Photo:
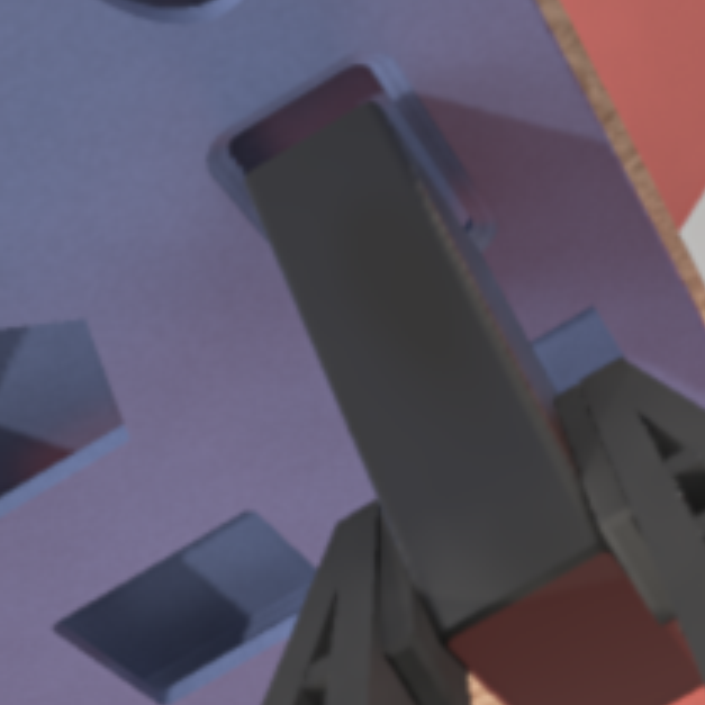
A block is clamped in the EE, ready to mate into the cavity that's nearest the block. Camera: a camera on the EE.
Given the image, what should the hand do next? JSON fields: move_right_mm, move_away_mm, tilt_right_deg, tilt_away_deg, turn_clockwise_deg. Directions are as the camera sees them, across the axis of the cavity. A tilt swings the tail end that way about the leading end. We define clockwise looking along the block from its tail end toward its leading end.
{"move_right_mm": 0.3, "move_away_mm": 0.0, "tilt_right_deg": 0, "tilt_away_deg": 0, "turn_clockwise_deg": 0}
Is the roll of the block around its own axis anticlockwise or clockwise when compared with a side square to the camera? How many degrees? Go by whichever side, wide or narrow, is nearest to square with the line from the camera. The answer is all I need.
Anticlockwise, 7 deg
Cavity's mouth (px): [360, 196]
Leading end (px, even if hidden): [367, 218]
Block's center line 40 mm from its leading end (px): [561, 613]
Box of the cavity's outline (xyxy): [223, 64, 482, 312]
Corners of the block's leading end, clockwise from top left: [244, 174], [370, 99], [477, 256], [365, 323]
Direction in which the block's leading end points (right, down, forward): [-0.33, -0.65, 0.69]
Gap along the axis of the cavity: 2.5 mm
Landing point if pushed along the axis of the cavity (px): [357, 198]
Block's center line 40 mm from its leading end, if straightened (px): [562, 613]
